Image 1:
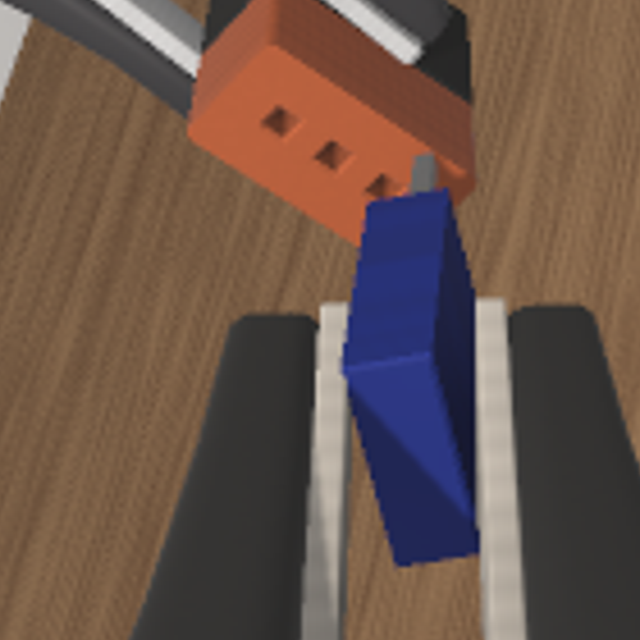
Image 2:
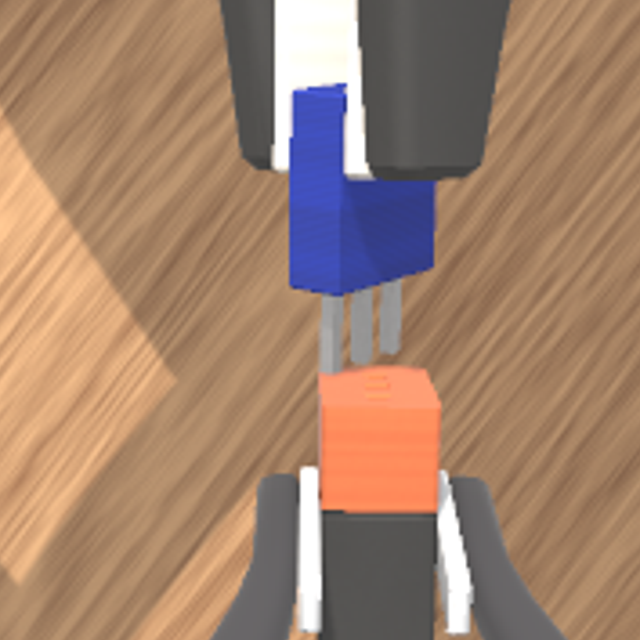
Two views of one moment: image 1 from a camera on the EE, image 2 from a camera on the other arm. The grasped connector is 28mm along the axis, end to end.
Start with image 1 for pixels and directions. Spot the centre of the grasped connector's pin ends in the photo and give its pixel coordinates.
(439, 217)

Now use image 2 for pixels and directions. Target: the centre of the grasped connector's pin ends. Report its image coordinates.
(360, 361)

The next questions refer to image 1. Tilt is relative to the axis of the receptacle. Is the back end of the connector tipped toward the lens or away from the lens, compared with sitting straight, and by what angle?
Toward the lens, 4°

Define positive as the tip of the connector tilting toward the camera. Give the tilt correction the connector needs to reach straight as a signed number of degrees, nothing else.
4

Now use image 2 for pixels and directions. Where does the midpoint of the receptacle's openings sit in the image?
(376, 385)

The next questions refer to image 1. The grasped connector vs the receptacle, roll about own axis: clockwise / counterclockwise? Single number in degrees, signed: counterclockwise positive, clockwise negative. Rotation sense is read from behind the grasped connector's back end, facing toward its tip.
-38

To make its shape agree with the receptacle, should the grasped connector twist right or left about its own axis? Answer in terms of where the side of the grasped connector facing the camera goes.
left

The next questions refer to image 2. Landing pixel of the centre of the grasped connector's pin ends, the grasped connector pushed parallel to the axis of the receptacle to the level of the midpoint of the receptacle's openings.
(360, 368)

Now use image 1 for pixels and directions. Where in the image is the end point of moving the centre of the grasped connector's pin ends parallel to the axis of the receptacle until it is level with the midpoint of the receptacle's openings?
(439, 212)

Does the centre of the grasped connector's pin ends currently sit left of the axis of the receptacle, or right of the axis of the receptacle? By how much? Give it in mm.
right, 8.3 mm

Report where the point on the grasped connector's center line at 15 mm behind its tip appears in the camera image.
(426, 340)

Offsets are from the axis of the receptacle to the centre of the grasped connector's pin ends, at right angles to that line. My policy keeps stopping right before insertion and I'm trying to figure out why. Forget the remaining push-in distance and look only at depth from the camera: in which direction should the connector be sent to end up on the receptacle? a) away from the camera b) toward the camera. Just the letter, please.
b

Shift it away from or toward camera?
Toward

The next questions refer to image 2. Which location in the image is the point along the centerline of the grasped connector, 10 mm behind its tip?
(363, 264)

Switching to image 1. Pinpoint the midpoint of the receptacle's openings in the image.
(333, 158)

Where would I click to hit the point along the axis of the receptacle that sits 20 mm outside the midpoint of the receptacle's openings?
(323, 338)

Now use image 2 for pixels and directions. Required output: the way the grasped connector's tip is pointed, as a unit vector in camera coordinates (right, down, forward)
[-0.01, 0.96, 0.29]

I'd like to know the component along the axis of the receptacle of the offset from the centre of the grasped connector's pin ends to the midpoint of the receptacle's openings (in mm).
0.7 mm

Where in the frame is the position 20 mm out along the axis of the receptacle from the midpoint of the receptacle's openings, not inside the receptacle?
(381, 174)

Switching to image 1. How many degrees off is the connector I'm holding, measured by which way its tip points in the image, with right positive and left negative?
5°

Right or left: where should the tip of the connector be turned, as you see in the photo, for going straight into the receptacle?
left

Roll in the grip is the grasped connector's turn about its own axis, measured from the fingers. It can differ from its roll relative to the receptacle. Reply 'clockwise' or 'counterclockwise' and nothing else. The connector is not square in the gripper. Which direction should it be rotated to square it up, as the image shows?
clockwise

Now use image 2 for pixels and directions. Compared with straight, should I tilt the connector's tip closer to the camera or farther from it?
Closer to the camera.
